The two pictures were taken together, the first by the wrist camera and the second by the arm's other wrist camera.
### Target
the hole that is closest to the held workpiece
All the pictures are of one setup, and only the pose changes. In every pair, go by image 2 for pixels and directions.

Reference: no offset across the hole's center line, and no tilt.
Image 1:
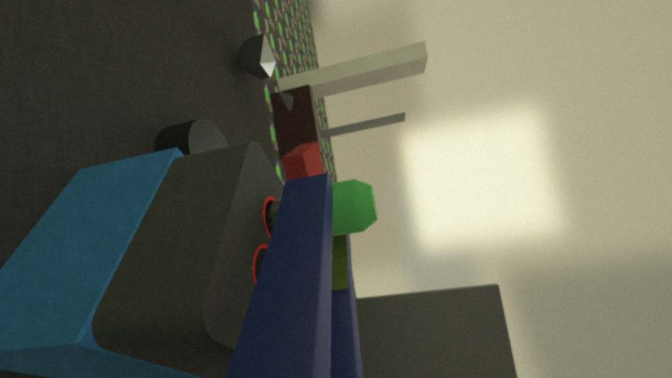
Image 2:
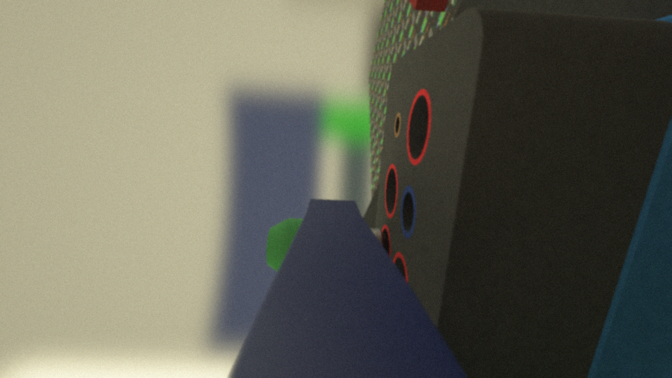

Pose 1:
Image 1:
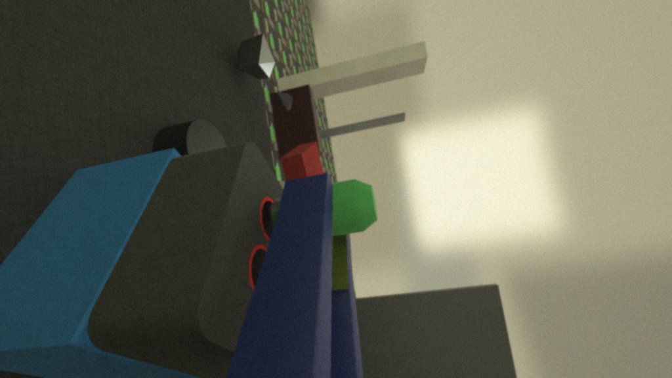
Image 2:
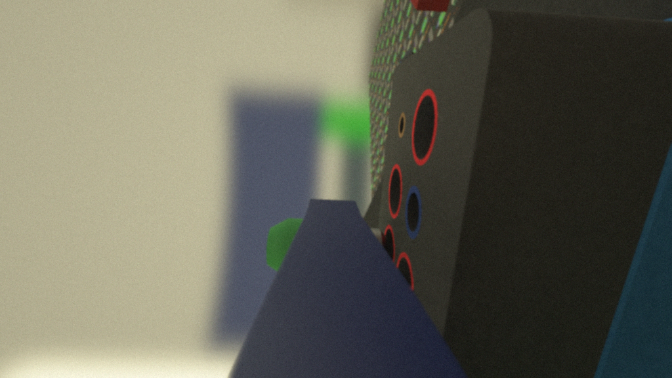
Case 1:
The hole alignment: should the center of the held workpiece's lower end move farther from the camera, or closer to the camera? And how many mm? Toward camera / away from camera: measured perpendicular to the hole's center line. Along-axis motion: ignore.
0.0 mm
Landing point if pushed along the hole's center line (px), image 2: (388, 250)
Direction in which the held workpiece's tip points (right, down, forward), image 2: [1.00, 0.05, 0.04]
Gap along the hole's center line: 1.7 mm
